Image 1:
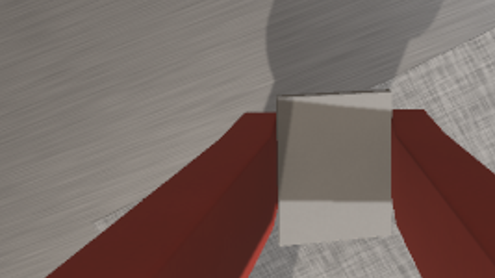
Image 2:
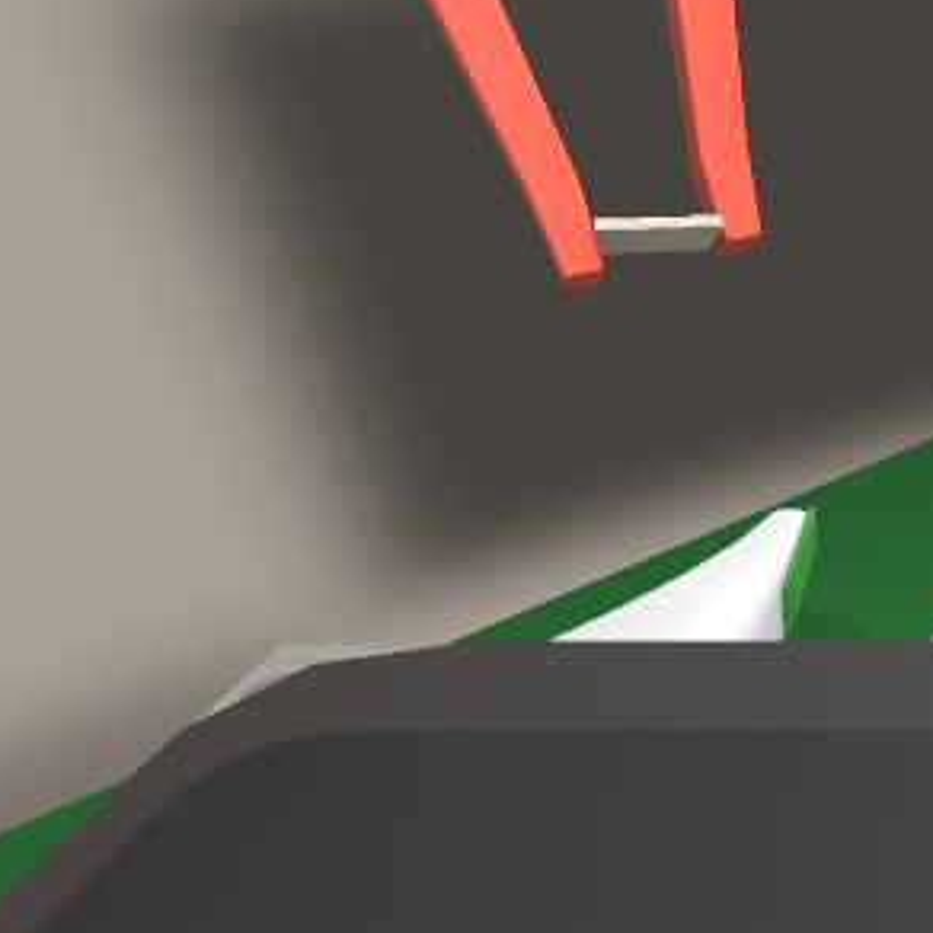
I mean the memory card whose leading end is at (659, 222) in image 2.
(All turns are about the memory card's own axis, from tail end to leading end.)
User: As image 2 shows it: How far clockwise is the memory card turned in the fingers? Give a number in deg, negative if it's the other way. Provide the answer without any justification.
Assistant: 10
